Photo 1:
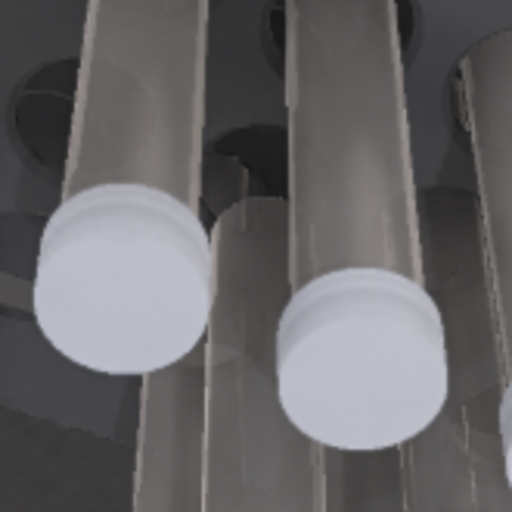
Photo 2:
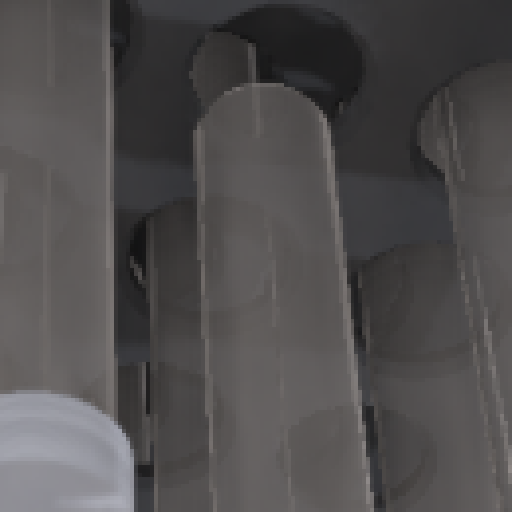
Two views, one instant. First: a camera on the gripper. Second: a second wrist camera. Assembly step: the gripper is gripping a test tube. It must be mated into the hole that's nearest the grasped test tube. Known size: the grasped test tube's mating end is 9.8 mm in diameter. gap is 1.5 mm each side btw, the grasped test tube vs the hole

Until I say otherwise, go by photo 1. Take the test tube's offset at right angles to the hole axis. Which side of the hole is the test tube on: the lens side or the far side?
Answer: the far side
